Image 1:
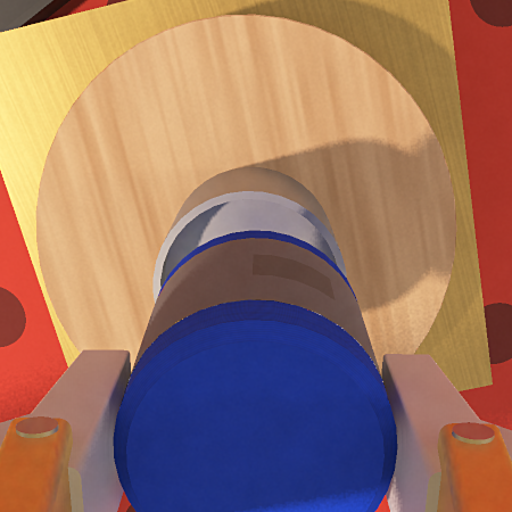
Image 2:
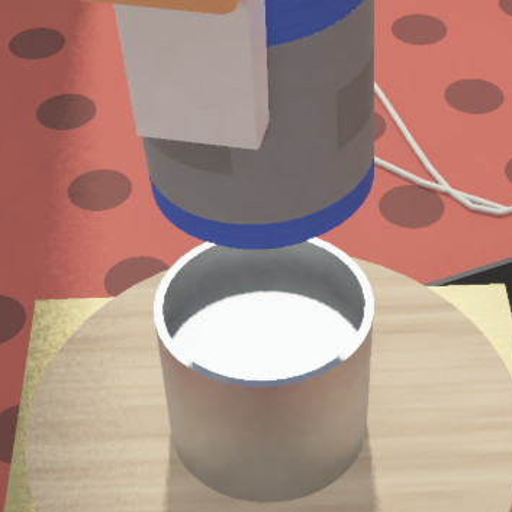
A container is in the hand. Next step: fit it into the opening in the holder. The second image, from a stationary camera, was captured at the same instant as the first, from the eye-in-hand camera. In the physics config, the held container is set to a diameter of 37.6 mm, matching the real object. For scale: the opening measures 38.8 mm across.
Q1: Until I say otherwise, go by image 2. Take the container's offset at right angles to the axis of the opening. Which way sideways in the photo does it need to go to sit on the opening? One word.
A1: left

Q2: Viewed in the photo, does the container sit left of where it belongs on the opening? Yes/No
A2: No

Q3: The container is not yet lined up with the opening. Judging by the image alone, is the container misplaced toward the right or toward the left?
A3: Toward the right

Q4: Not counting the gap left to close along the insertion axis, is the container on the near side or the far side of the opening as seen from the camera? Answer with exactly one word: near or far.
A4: near

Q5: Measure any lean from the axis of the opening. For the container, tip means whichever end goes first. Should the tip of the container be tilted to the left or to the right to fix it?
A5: The tip should be tilted to the left.

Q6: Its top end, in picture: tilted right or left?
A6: left

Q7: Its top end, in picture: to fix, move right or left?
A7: right
